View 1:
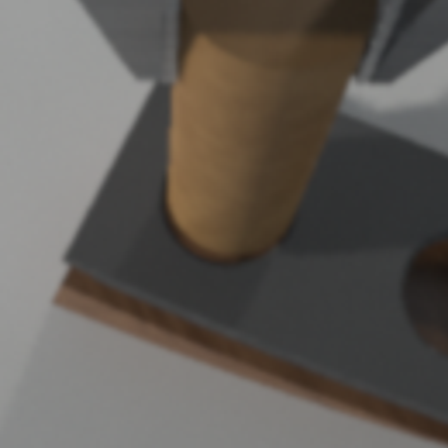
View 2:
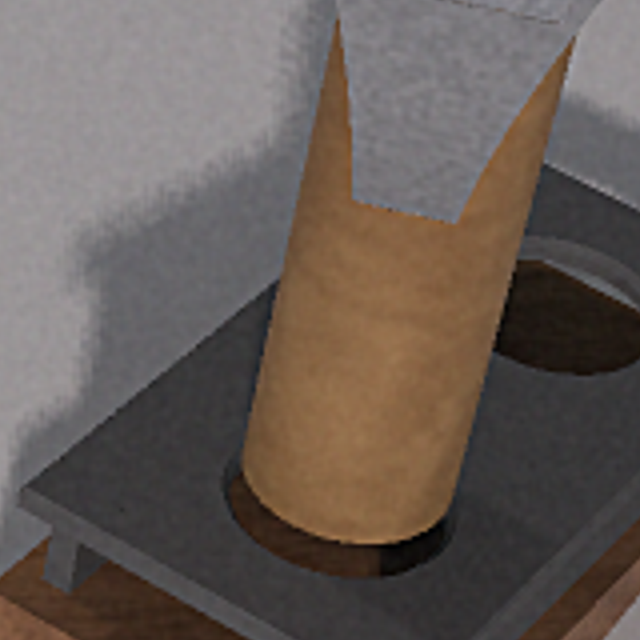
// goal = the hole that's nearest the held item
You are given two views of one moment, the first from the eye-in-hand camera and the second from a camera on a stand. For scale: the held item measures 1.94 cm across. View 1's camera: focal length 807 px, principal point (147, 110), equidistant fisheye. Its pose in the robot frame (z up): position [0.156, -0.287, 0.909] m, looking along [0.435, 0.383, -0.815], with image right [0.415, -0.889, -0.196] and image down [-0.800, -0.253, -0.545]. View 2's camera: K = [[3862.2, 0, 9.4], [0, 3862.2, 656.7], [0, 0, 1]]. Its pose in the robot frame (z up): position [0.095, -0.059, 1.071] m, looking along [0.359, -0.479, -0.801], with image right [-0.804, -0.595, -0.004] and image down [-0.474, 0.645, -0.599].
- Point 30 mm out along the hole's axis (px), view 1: (252, 106)
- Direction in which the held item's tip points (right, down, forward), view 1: [0.01, 0.48, 0.88]
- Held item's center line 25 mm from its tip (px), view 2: (400, 252)
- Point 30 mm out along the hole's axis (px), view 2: (403, 234)
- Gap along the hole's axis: 3.1 mm
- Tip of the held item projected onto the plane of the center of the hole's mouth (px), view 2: (341, 497)
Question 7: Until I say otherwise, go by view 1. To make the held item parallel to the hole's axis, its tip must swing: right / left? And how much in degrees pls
0 deg
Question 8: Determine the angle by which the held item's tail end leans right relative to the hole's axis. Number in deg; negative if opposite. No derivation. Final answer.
0
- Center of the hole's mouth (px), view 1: (230, 200)
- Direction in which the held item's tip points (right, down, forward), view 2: [-0.12, 0.72, 0.68]
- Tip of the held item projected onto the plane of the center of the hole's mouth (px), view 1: (231, 200)
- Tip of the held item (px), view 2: (347, 471)
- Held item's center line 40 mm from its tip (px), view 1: (265, 47)
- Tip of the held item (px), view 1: (233, 193)
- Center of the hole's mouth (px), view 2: (340, 498)
